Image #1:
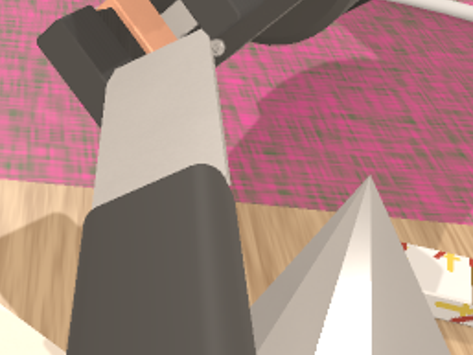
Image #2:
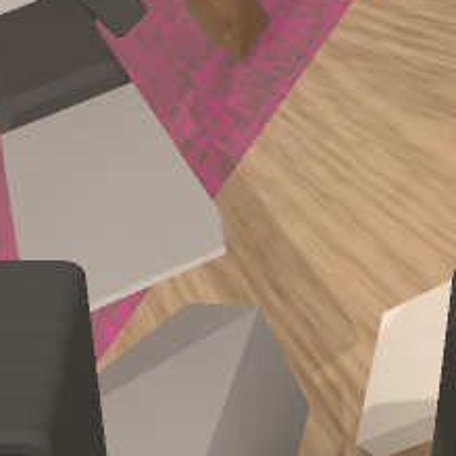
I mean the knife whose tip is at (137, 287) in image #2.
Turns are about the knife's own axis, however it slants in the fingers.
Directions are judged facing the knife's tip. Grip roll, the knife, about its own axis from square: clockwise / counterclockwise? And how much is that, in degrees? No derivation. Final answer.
25 degrees clockwise
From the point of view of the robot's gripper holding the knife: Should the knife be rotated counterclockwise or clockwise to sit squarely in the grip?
clockwise
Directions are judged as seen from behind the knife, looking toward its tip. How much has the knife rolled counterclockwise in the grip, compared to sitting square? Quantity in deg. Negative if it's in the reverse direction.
25
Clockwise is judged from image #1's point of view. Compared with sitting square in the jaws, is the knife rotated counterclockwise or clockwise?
counterclockwise
